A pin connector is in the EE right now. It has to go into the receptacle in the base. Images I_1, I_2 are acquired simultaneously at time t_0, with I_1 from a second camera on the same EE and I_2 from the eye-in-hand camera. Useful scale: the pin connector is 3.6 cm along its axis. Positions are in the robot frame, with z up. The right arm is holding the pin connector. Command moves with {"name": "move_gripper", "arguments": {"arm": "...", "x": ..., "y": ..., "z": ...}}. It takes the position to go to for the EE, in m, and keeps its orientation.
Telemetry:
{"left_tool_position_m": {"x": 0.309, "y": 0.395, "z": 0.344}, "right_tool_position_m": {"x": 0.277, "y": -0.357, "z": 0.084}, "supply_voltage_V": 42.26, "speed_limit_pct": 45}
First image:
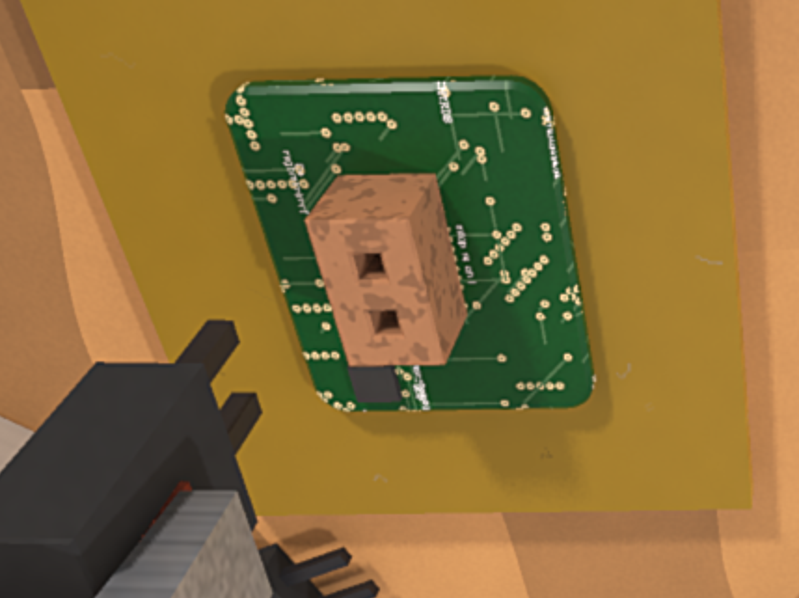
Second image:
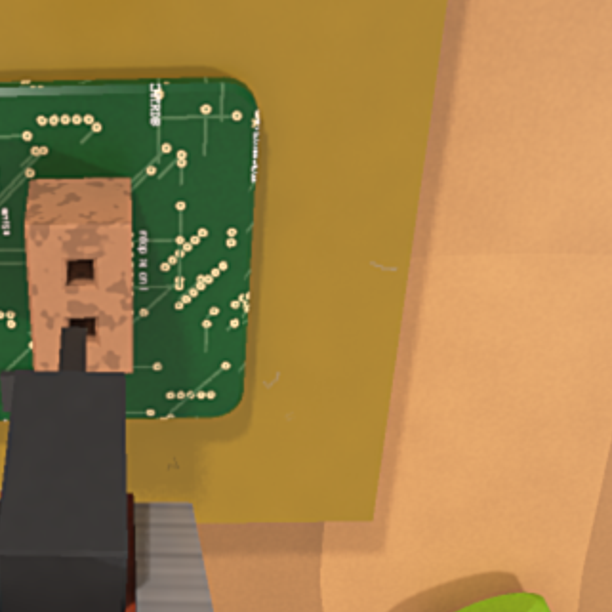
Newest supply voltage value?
42.26 V

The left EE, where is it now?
{"x": 0.309, "y": 0.395, "z": 0.344}

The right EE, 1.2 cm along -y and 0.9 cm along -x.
{"name": "move_gripper", "arguments": {"arm": "right", "x": 0.268, "y": -0.369, "z": 0.084}}

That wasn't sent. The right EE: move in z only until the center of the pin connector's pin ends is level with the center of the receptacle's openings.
{"name": "move_gripper", "arguments": {"arm": "right", "x": 0.277, "y": -0.357, "z": 0.045}}
